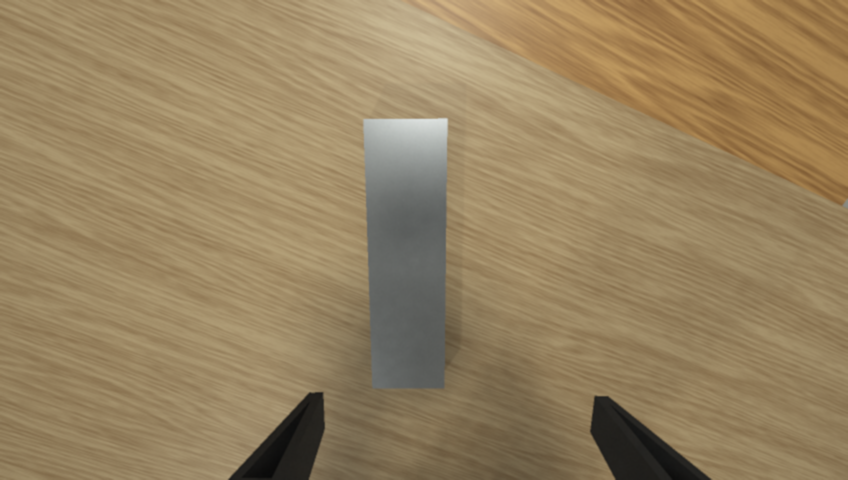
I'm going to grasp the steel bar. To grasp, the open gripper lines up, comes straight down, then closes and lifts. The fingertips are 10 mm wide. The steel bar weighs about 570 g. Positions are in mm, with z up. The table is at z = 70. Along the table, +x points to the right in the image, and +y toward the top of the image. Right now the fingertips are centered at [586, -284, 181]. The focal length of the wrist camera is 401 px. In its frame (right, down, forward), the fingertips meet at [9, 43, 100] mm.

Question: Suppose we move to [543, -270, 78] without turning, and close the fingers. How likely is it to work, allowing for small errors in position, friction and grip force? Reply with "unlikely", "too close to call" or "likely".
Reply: unlikely

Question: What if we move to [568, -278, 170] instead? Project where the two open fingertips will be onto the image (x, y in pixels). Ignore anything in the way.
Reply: [266, 365] and [512, 369]

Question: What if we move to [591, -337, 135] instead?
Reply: [372, 454] and [543, 457]

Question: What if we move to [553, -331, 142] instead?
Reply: [265, 455] and [446, 457]
